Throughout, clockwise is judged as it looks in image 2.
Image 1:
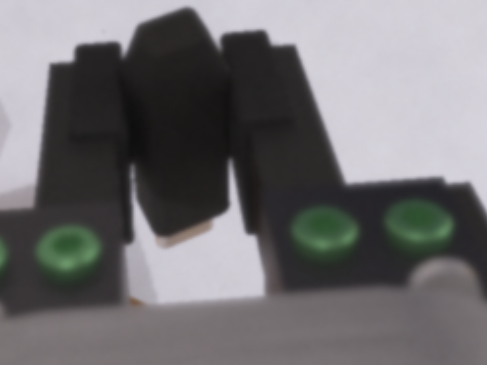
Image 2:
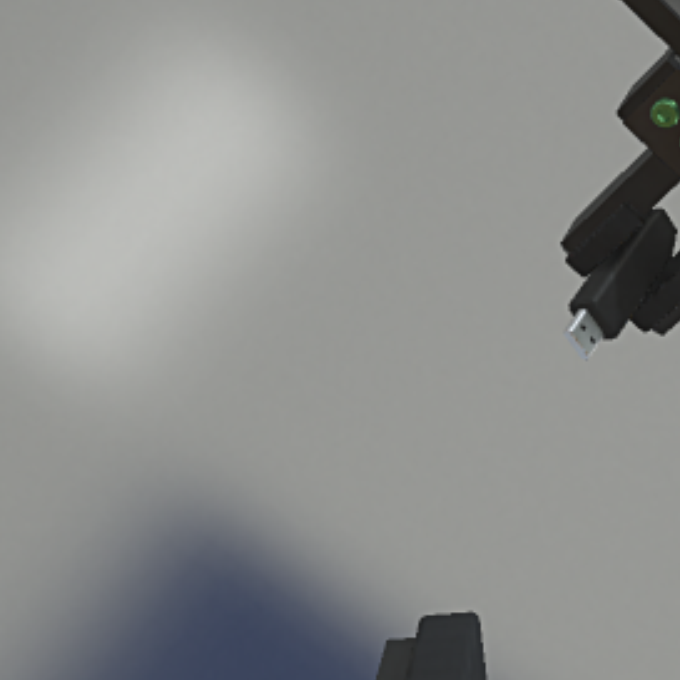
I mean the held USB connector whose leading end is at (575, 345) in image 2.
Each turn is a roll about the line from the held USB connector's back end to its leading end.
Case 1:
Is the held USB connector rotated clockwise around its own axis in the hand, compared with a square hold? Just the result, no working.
yes
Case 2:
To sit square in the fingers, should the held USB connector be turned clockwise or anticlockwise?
anticlockwise
